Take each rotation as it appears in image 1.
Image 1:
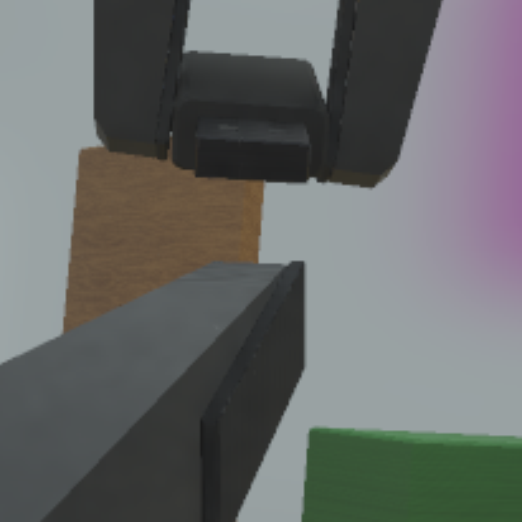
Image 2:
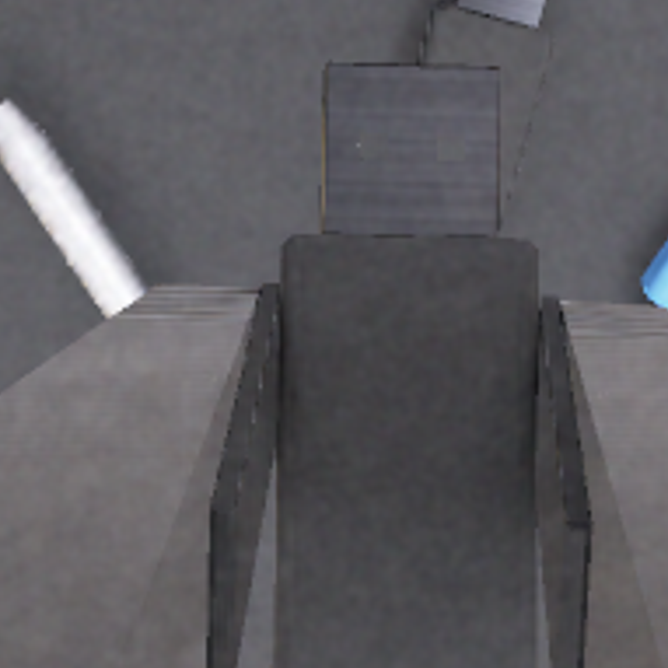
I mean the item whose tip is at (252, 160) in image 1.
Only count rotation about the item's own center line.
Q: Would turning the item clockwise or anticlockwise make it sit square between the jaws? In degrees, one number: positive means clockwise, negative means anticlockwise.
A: 4
